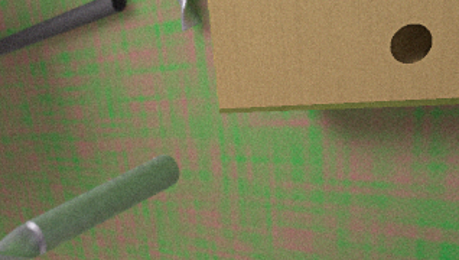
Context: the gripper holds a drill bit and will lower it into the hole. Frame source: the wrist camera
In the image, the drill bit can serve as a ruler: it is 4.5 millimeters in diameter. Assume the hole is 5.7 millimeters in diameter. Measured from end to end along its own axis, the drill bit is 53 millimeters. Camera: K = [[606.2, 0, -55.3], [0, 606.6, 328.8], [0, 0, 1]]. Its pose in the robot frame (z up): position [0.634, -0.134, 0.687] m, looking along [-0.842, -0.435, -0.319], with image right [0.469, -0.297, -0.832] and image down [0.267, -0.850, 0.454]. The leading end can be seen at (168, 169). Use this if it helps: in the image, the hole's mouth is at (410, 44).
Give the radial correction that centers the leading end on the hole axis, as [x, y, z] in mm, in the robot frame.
[6.4, 2.7, 0.0]
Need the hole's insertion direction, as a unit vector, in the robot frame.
[0.00, 0.00, -1.00]
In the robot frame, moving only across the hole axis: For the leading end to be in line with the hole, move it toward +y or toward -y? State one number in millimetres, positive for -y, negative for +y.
-2.7
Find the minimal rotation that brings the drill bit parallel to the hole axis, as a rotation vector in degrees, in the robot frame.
[0, 0, 0]
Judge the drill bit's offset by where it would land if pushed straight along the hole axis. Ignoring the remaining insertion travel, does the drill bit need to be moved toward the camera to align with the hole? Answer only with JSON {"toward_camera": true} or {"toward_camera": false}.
{"toward_camera": true}
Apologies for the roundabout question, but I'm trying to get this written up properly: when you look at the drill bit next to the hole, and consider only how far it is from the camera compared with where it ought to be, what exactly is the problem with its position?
It's too far from the camera
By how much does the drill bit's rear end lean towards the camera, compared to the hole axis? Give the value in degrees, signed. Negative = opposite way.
0.1
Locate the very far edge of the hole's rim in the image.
(391, 53)
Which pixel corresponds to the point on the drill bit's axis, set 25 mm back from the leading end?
(24, 243)
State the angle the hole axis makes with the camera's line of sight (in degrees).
29.5°
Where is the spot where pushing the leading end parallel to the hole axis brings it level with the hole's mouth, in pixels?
(365, 67)
